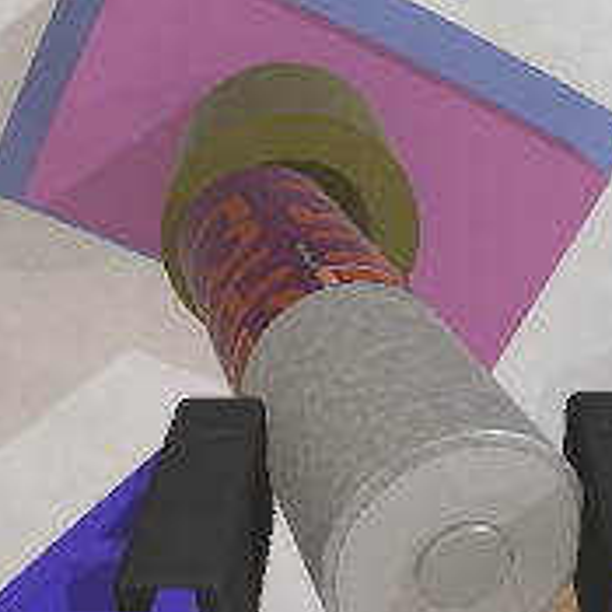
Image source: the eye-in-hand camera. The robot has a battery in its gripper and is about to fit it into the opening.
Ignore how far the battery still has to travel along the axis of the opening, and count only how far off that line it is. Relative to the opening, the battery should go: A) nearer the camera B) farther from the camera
B
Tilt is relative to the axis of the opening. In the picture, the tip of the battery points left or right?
left
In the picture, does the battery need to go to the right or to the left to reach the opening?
It needs to go to the right.
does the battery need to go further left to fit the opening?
no
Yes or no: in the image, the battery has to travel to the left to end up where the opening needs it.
No
